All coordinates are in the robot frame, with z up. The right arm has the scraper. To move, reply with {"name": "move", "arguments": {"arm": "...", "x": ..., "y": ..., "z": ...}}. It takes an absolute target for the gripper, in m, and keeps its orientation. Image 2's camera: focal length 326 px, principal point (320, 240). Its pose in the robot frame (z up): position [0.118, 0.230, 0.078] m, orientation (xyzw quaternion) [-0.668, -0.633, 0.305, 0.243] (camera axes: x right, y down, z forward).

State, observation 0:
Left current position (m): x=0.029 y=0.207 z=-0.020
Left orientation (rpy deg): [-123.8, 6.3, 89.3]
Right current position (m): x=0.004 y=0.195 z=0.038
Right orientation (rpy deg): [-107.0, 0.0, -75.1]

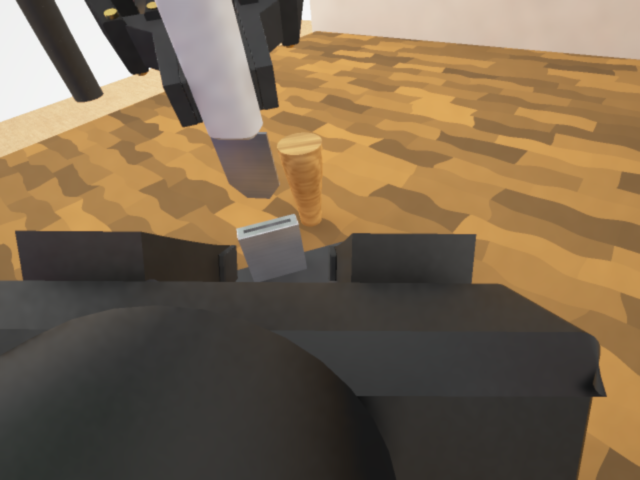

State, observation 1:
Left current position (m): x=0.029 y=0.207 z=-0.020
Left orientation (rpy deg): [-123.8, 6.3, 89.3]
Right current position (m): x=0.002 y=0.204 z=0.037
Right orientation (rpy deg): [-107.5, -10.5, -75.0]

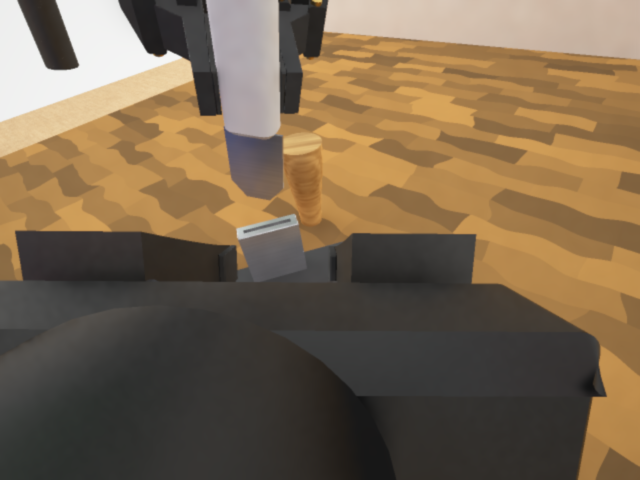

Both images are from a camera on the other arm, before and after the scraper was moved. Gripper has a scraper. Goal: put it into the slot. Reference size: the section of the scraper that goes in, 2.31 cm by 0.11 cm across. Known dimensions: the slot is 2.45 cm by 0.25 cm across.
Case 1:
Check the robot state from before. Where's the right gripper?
x=0.002 y=0.204 z=0.037
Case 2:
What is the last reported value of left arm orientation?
[-123.8, 6.3, 89.3]
